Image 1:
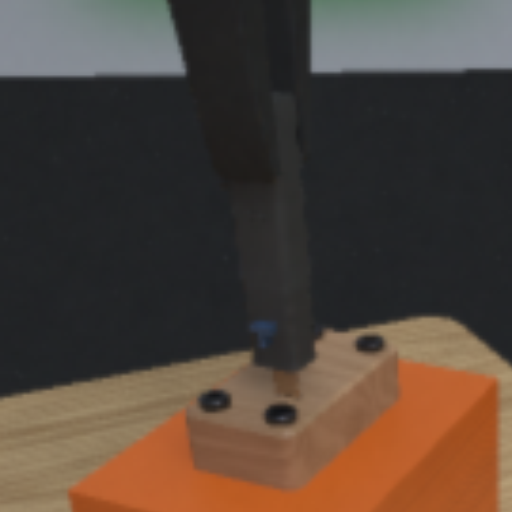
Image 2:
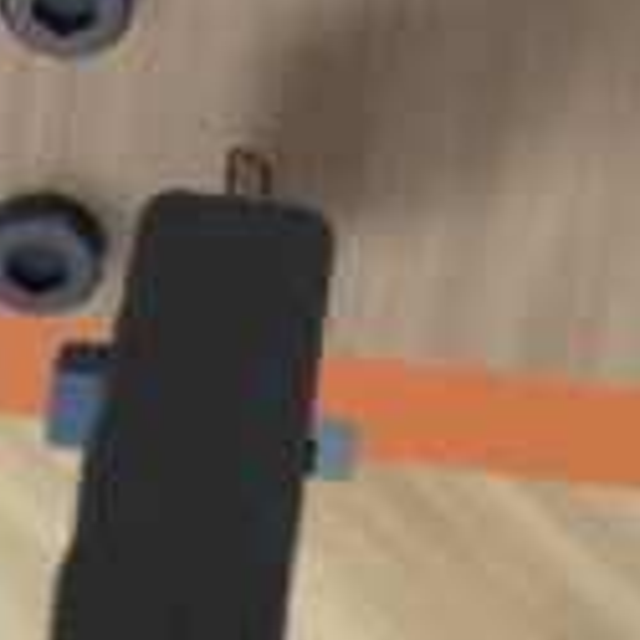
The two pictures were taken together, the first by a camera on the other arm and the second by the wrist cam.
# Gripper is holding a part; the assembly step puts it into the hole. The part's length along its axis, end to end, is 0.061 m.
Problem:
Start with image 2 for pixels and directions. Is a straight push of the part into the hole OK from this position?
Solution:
Yes. It's lined up and straight, so push it straight in.

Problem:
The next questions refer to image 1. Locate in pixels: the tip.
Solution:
x=288, y=393

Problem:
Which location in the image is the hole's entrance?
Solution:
x=289, y=394

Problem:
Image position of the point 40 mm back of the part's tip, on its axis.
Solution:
x=268, y=210

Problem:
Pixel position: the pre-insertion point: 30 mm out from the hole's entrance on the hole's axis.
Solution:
x=275, y=260

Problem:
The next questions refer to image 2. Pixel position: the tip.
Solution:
x=244, y=199

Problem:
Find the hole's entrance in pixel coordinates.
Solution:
x=244, y=201

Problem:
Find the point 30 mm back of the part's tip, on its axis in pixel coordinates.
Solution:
x=175, y=595

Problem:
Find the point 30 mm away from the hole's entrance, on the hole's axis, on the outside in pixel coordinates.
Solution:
x=176, y=597

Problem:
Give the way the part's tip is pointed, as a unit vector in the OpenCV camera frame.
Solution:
[-0.01, -0.40, 0.92]

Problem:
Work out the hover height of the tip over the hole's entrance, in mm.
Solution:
0.2 mm

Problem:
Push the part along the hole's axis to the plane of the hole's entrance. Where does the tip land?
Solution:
x=245, y=197

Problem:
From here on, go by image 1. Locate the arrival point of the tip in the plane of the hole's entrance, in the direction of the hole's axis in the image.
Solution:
x=288, y=394

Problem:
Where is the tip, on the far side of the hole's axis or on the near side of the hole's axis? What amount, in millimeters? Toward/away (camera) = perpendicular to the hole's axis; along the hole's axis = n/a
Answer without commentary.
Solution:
Far side, 0.1 mm
